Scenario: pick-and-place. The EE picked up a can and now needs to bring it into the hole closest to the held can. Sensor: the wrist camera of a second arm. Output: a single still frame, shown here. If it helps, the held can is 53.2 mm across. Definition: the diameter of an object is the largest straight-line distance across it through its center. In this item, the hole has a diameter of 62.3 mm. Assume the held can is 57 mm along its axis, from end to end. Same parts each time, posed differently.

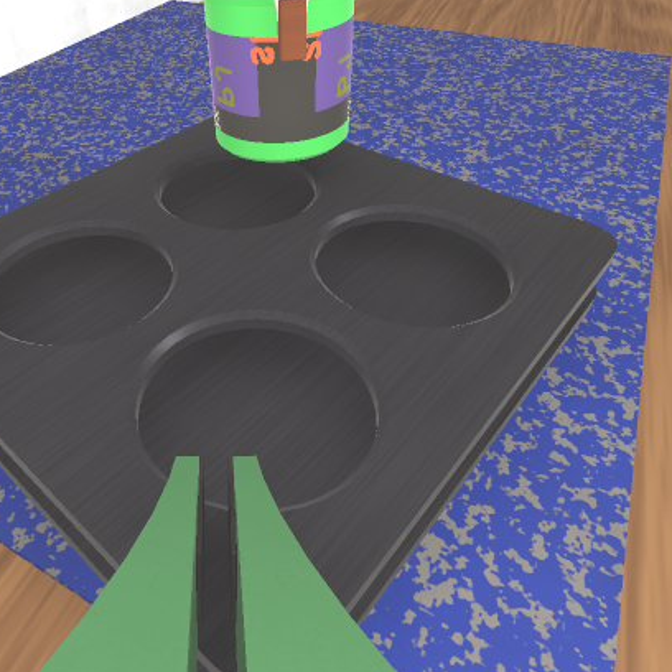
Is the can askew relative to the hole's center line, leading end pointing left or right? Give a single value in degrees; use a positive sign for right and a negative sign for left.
+2

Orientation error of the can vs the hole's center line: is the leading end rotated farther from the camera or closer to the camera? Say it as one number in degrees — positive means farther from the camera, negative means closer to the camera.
-1

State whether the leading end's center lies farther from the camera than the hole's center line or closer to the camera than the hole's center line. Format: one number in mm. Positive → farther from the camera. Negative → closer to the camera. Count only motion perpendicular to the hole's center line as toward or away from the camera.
+18.8
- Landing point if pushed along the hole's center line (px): [281, 159]
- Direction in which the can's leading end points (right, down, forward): [0.09, 0.79, 0.61]

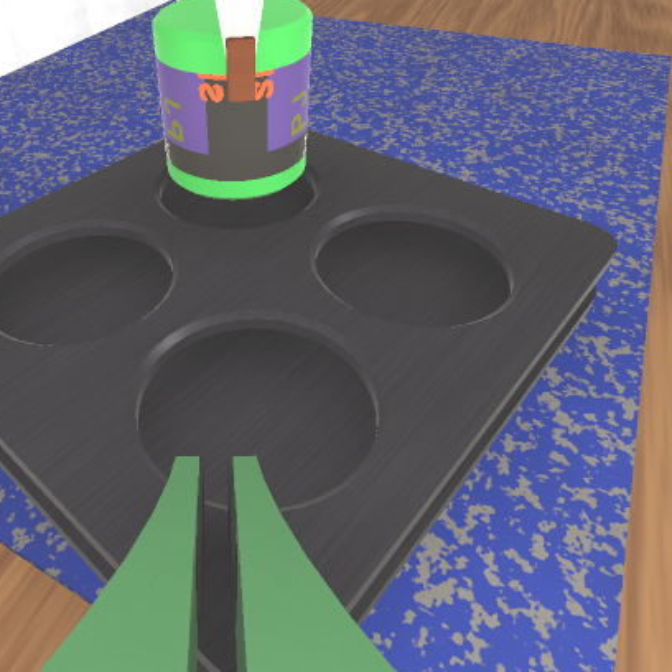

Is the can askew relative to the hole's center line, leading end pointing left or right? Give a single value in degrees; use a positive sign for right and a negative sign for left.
0

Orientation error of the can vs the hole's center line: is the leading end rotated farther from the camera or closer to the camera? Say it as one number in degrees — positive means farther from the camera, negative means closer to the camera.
0

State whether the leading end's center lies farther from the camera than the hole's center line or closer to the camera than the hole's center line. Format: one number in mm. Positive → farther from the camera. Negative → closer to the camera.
0.0
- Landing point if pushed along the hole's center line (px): [236, 182]
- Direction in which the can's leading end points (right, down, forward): [0.05, 0.78, 0.63]

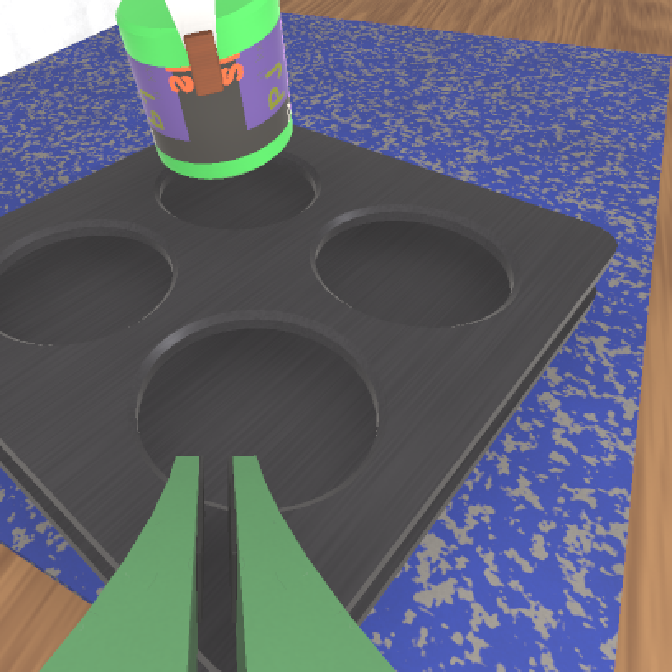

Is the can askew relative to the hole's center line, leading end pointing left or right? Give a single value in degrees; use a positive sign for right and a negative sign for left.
+8

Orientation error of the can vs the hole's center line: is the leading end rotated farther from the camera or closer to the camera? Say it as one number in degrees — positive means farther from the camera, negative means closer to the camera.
+9

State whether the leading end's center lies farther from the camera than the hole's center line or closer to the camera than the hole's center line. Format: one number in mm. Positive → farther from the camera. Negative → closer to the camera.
+7.2
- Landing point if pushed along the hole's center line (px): [226, 174]
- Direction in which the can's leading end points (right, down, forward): [0.19, 0.65, 0.73]

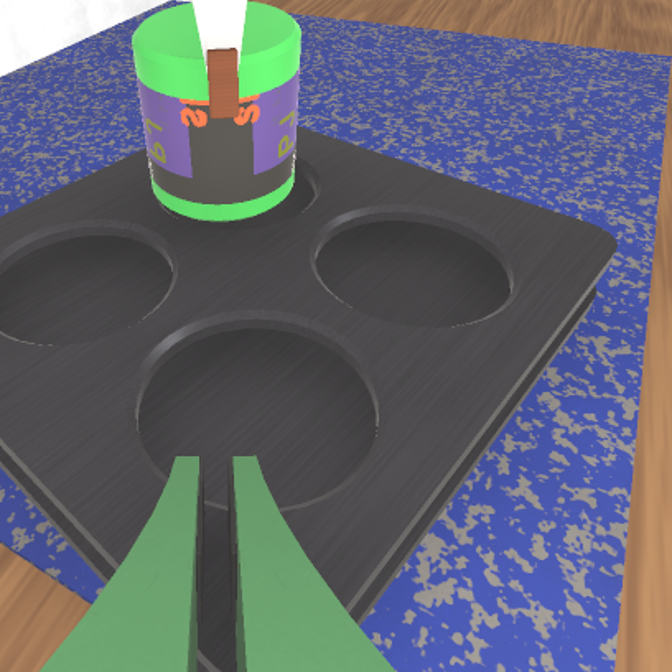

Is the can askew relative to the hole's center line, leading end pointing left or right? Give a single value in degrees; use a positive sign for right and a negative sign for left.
0

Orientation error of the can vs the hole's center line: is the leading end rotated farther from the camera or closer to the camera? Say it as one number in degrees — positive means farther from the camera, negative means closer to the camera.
+4

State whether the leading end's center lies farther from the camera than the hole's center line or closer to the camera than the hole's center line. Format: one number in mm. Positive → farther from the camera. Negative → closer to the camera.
-10.7
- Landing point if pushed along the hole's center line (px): [223, 197]
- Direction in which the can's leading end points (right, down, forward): [0.05, 0.73, 0.68]

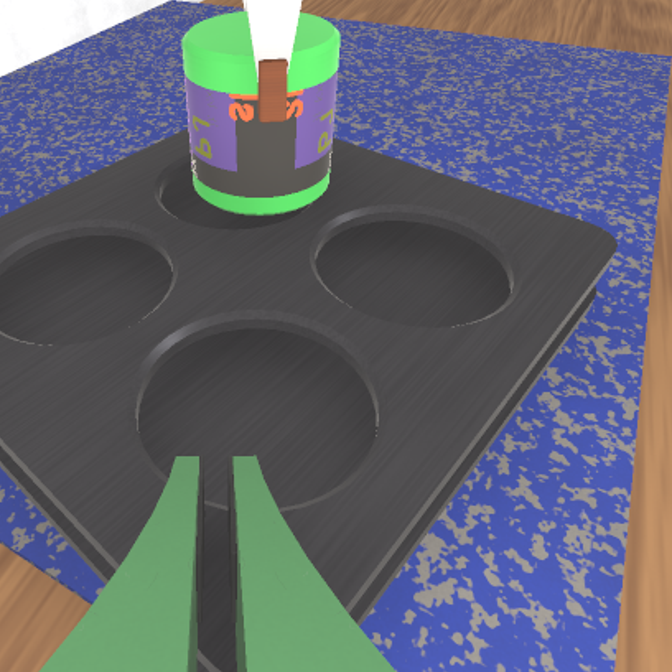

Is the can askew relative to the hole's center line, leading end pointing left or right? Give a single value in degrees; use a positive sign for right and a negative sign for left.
0

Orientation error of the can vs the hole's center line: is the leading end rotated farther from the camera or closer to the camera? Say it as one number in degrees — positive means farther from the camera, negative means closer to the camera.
0

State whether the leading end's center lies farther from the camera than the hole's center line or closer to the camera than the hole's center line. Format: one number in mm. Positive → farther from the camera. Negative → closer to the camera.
-0.7
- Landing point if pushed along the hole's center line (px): [260, 183]
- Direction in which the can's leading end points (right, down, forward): [0.05, 0.78, 0.63]

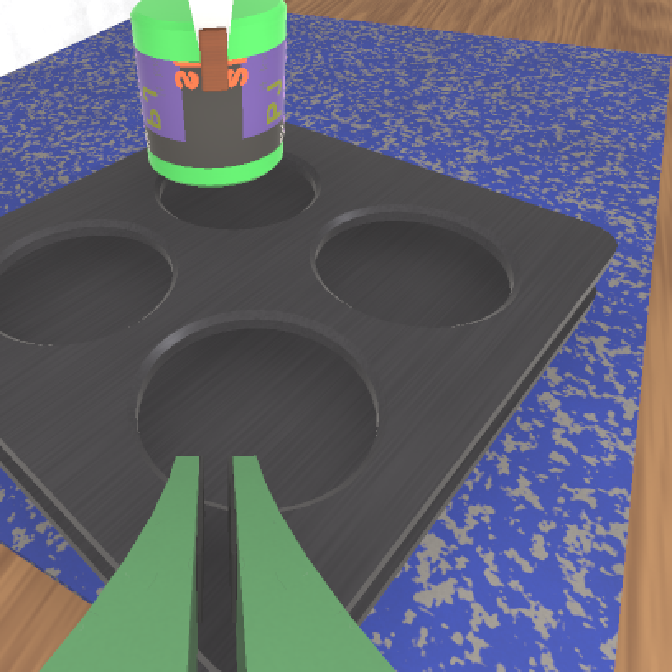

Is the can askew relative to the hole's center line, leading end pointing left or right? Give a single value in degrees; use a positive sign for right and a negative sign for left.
0

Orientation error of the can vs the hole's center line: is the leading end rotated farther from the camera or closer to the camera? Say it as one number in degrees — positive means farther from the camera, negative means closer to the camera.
-1

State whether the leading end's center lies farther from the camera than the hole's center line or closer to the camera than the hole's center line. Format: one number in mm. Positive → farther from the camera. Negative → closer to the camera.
+6.9
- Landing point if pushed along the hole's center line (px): [216, 175]
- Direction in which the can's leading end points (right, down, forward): [0.05, 0.79, 0.62]

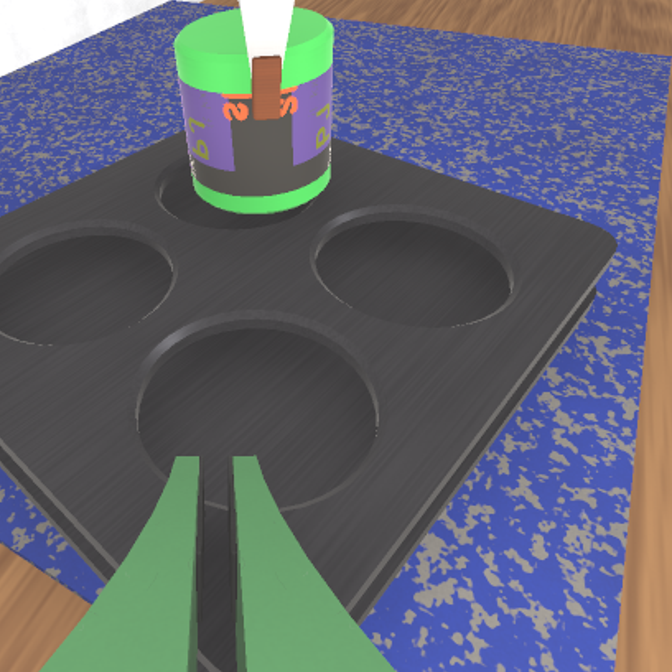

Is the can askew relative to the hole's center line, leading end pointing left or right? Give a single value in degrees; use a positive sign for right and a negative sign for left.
+3

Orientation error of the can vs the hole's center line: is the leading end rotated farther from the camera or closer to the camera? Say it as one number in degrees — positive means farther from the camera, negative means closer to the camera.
+1

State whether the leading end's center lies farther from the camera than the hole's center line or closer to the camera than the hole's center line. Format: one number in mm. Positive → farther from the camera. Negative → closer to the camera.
-1.8
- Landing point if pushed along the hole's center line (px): [261, 184]
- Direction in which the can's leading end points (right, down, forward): [0.10, 0.77, 0.63]

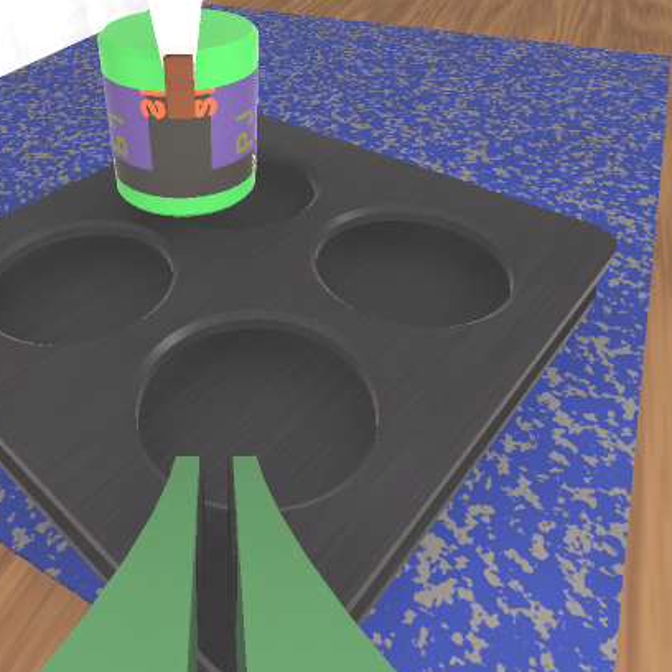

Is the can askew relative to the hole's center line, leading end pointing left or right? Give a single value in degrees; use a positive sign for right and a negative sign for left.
-2

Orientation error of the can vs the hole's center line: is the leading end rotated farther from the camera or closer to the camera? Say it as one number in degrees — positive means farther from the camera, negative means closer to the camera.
-1

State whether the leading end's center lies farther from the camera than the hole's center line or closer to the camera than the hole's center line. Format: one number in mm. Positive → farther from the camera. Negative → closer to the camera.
-4.9
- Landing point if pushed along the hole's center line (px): [187, 192]
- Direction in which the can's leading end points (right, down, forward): [0.02, 0.79, 0.62]
